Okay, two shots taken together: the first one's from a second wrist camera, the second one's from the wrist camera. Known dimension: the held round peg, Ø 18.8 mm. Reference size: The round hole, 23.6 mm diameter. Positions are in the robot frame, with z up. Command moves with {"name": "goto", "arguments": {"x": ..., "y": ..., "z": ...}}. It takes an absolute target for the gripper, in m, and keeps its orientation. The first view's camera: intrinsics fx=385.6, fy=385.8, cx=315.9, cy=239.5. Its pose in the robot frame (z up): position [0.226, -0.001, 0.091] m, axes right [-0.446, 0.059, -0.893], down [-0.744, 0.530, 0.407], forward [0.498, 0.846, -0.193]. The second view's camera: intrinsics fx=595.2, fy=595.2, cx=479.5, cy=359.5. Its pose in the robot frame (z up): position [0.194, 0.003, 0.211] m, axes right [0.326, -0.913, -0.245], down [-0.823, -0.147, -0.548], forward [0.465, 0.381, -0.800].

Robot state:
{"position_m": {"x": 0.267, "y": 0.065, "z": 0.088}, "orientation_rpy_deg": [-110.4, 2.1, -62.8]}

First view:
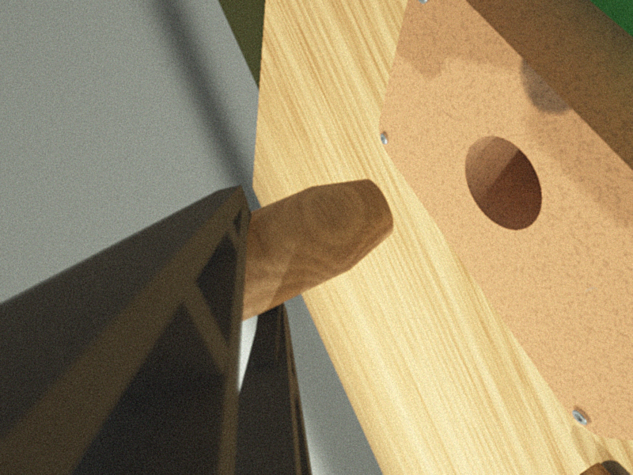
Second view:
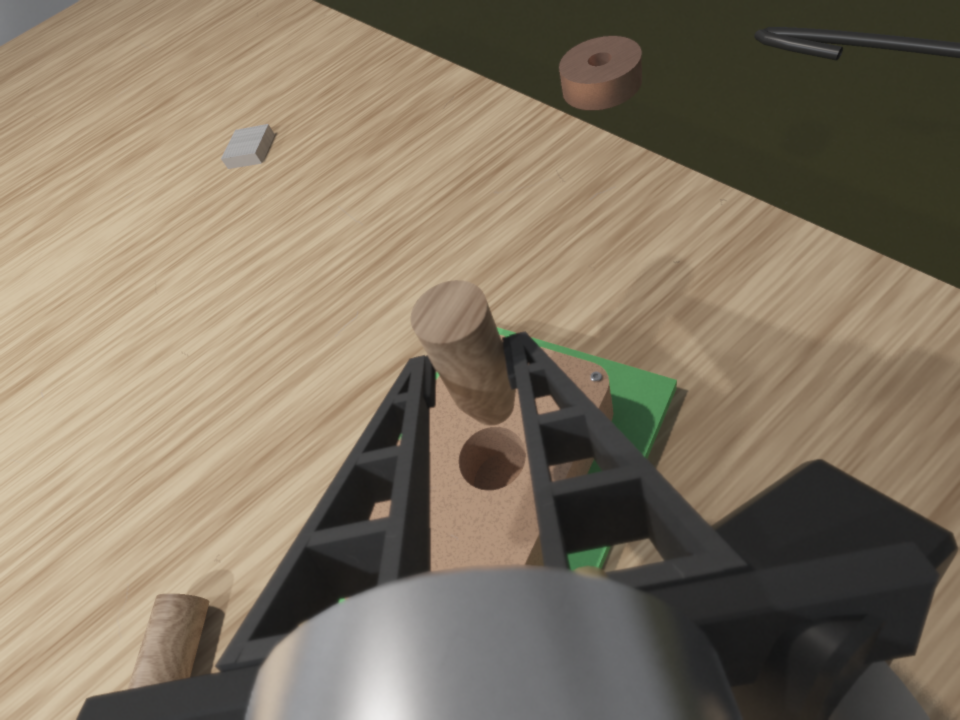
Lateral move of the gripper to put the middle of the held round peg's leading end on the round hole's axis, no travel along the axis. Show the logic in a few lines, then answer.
Now at {"x": 0.267, "y": 0.065, "z": 0.088}
Move by {"x": -0.004, "y": 0.007, "z": 0.000}
x: 0.267 - 0.004 = 0.263
y: 0.065 + 0.007 = 0.072
z: 0.088 + 0.000 = 0.088
Answer: {"name": "goto", "arguments": {"x": 0.263, "y": 0.072, "z": 0.088}}
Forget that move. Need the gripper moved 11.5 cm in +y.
{"name": "goto", "arguments": {"x": 0.267, "y": 0.180, "z": 0.088}}
